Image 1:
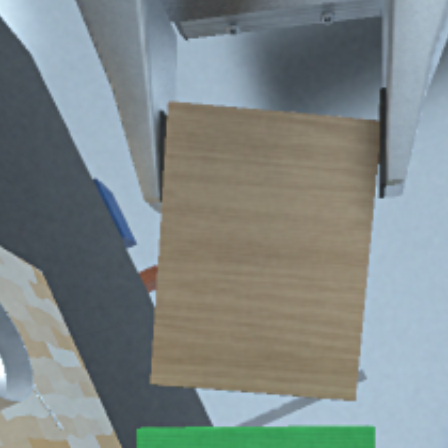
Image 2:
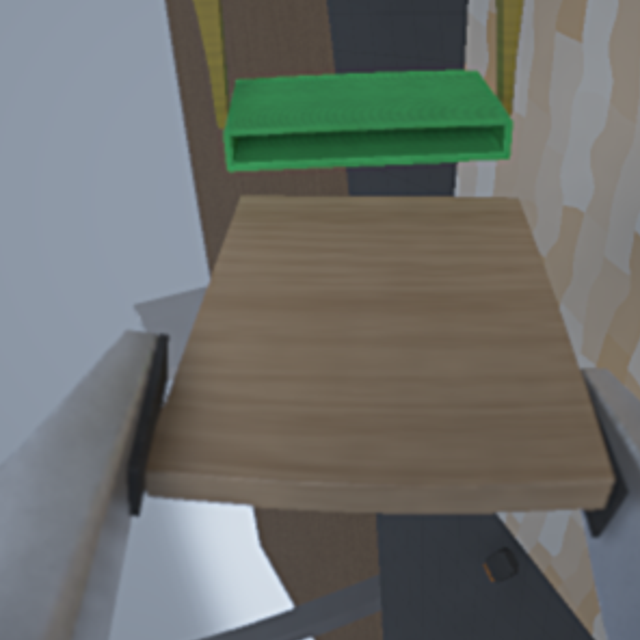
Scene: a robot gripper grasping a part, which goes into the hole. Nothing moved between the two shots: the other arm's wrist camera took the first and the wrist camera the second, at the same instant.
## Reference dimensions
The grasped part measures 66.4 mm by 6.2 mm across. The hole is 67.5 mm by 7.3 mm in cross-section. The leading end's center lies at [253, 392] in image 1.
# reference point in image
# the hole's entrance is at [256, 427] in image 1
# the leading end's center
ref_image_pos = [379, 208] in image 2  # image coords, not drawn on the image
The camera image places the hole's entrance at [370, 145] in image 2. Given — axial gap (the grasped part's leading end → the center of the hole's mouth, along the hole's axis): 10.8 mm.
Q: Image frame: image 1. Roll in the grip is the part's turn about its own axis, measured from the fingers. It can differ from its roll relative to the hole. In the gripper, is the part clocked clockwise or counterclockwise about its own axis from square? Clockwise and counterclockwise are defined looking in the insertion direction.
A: Counterclockwise
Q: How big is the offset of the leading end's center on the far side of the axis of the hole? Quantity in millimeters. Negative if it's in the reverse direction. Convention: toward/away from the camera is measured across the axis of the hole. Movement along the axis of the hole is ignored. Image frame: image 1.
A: 12
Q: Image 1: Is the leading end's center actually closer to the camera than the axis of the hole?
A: No
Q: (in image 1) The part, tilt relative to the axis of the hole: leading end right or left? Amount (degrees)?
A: Left, 5 degrees
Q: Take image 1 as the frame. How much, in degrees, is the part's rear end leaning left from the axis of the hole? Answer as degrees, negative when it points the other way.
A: -5
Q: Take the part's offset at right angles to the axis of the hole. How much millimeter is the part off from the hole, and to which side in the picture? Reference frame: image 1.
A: 1 mm to the left
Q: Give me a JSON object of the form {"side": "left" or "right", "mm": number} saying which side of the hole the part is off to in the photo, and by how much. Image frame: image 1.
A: {"side": "left", "mm": 1}
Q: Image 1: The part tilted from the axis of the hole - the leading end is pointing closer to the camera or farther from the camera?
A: Farther
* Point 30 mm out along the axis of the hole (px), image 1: [255, 328]
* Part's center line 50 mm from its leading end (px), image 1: [265, 237]
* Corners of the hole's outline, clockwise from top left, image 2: [231, 137], [506, 126], [503, 153], [234, 164]
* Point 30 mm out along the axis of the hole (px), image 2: [383, 205]
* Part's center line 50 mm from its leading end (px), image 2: [380, 336]
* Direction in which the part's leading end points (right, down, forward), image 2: [0.15, -0.45, 0.88]
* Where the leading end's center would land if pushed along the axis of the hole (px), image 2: [375, 186]
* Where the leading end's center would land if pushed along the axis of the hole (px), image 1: [254, 425]
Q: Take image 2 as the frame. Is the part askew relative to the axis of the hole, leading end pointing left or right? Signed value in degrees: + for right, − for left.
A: 5
